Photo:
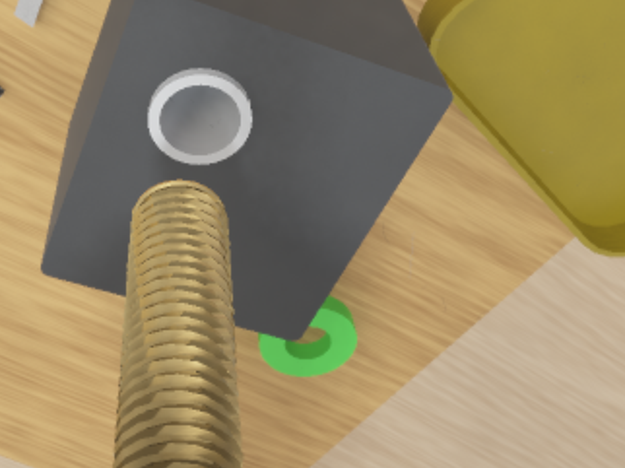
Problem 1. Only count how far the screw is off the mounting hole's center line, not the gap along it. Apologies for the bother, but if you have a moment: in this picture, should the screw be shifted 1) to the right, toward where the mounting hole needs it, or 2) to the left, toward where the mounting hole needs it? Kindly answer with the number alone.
1
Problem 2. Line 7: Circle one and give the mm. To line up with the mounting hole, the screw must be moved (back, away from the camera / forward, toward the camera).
Back, away from the camera, 7 mm
